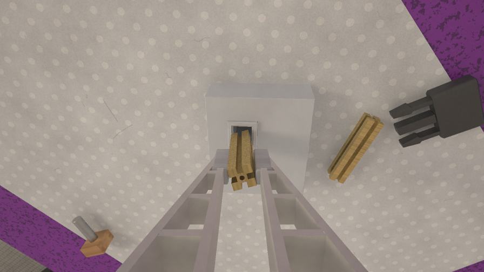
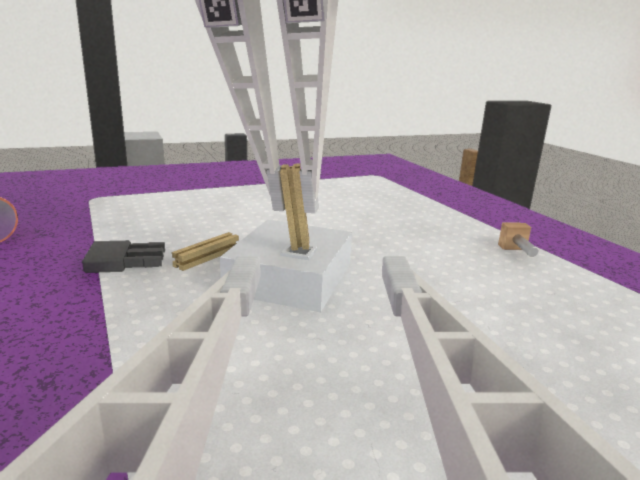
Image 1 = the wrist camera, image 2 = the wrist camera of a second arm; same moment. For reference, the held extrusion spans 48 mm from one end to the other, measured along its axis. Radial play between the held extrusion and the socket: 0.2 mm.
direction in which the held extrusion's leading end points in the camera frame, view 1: [0.00, -0.31, 0.95]

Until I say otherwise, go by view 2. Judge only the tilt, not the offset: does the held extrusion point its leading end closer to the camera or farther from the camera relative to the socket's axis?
farther

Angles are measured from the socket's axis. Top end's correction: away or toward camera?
away
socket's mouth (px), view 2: (299, 249)
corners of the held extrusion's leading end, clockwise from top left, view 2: (292, 241), (309, 239), (309, 249), (291, 250)
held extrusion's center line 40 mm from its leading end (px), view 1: (242, 169)

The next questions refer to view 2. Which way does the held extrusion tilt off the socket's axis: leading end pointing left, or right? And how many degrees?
right, 8°

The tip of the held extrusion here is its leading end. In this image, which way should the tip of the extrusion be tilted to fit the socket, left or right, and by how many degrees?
Left, 8 degrees
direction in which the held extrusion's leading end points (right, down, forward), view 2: [0.09, 0.85, 0.52]
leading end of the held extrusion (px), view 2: (300, 245)
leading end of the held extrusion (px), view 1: (242, 140)
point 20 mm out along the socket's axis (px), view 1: (239, 154)
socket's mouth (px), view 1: (242, 135)
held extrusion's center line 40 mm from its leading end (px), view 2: (292, 182)

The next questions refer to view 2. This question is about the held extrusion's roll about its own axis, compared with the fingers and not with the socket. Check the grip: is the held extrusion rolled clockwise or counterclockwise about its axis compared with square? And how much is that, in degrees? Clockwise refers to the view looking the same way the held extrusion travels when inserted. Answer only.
counterclockwise, 16°

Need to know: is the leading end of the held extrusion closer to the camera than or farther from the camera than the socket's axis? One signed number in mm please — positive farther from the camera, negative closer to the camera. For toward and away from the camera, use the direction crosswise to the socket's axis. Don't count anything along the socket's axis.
2

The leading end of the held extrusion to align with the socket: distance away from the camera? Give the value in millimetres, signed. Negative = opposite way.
-2
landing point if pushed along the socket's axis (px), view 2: (300, 247)
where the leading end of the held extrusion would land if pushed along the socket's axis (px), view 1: (242, 138)

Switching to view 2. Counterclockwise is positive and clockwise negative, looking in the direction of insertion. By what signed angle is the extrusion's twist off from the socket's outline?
+16°
